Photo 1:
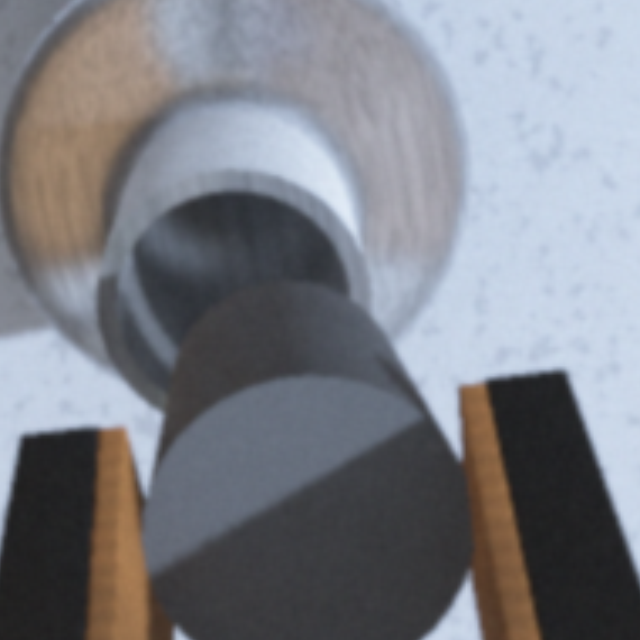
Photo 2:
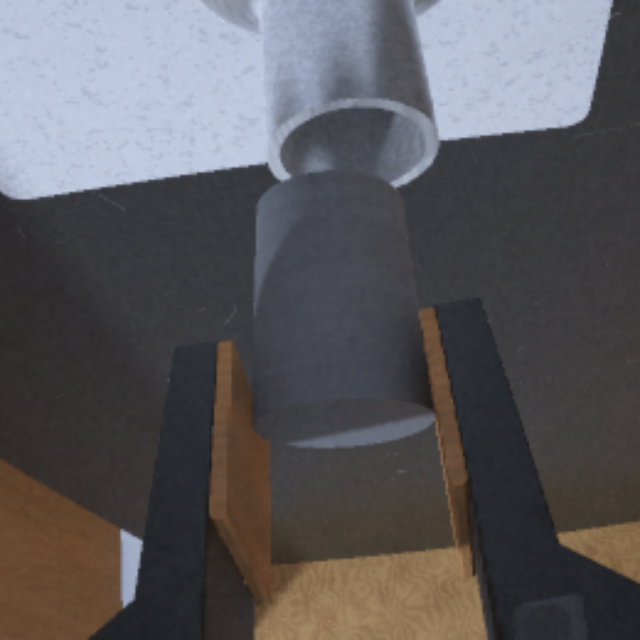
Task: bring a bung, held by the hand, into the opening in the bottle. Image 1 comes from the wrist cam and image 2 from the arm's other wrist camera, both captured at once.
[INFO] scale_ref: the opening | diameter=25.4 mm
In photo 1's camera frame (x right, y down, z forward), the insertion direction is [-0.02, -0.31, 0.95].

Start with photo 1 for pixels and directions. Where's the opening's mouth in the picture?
(234, 304)
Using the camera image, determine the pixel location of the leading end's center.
(285, 391)
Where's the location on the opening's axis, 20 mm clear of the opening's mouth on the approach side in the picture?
(233, 365)
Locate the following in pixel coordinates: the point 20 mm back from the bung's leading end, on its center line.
(297, 464)
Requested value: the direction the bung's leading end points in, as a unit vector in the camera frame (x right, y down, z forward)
[-0.04, -0.28, 0.96]
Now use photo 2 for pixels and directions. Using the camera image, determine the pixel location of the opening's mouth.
(353, 152)
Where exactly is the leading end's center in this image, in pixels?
(329, 208)
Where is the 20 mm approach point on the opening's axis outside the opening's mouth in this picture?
(365, 254)
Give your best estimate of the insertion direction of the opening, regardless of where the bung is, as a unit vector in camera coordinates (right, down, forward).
[-0.07, -0.89, 0.44]
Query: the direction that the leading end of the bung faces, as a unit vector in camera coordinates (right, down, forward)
[-0.05, -0.91, 0.42]
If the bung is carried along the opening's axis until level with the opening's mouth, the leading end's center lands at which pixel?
(322, 137)
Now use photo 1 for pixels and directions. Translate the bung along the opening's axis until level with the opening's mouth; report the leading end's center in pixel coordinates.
(281, 347)
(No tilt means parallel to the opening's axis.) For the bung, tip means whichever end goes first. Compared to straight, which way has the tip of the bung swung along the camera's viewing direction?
Away from the camera
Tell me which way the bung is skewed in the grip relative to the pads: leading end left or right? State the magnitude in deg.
left, 4 degrees
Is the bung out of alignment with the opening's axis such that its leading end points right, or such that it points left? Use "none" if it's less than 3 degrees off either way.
none
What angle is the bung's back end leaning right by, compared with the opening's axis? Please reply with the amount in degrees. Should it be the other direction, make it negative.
1
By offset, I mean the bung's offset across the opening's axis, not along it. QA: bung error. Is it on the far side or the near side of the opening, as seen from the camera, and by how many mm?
Far side, 5.1 mm
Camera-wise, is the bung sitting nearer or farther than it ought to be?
farther
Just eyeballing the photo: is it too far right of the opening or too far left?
It's too far right.
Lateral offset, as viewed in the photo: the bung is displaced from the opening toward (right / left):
Right
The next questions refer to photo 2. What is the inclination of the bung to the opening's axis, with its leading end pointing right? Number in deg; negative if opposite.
1
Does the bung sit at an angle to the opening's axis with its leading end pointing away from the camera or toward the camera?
toward
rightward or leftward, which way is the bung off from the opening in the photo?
leftward
